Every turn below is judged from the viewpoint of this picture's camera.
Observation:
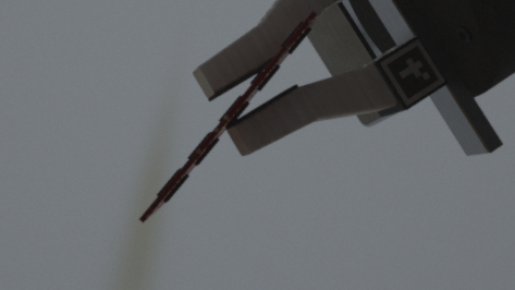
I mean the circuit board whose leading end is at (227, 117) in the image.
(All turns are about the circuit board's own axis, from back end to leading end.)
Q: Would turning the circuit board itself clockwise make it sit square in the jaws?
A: yes
